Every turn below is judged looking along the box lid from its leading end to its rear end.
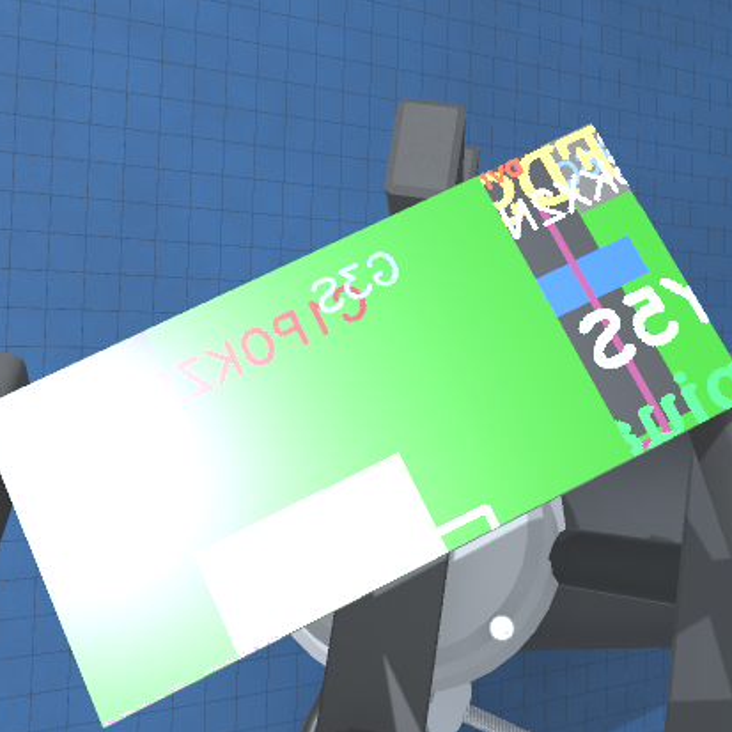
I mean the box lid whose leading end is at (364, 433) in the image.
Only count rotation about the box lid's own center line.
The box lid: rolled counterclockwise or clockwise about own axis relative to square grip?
Clockwise
